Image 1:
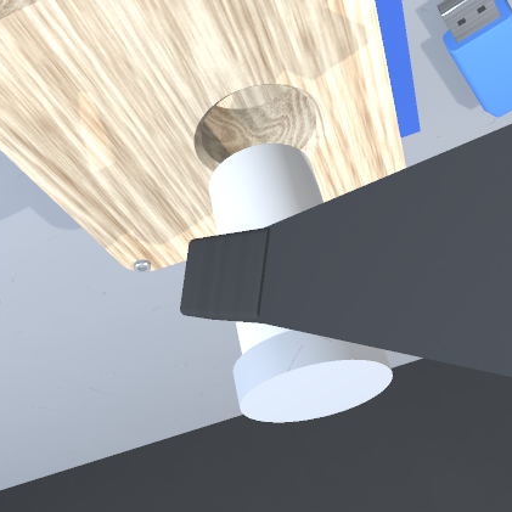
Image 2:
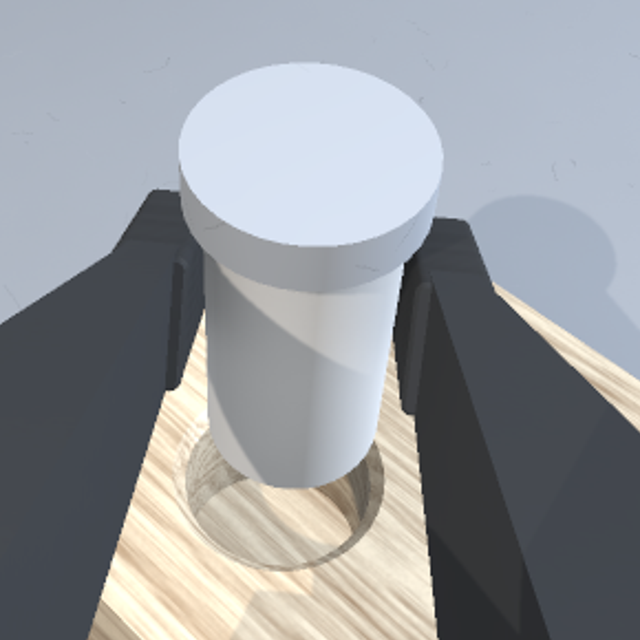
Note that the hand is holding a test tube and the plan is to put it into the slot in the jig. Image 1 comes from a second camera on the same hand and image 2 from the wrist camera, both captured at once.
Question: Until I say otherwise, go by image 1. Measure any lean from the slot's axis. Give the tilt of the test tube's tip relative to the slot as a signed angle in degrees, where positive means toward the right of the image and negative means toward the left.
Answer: -2.0°
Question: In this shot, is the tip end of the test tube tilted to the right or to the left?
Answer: It's tilted to the left.
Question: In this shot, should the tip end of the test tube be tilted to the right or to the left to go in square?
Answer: It should be tilted to the right.
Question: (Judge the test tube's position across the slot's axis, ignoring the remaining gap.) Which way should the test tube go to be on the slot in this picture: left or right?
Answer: right
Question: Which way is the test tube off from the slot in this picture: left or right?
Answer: left
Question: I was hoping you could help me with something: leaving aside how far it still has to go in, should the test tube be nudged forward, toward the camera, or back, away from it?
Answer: forward
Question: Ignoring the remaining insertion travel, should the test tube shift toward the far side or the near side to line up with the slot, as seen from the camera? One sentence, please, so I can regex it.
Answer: It should shift toward the near side.
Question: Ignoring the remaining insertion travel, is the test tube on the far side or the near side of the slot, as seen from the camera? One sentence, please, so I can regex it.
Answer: It is on the far side.
